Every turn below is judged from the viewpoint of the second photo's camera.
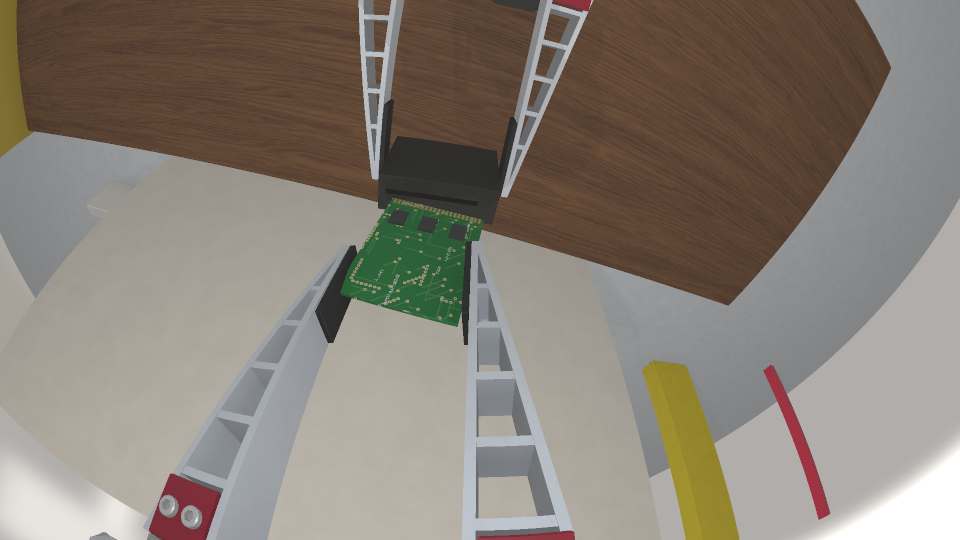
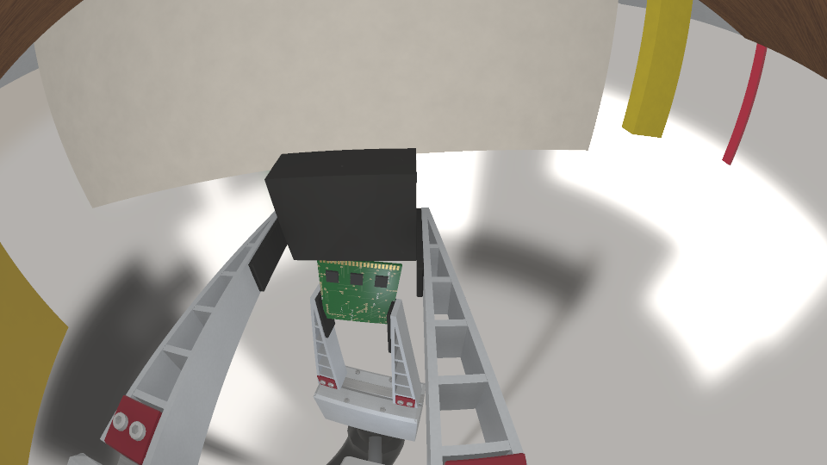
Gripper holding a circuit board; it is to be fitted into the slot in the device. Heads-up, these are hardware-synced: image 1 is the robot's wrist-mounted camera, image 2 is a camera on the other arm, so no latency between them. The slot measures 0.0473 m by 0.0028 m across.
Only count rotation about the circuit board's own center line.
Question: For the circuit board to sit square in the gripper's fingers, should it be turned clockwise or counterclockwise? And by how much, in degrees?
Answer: Clockwise, 13°

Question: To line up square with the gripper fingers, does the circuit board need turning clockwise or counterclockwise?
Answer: Clockwise
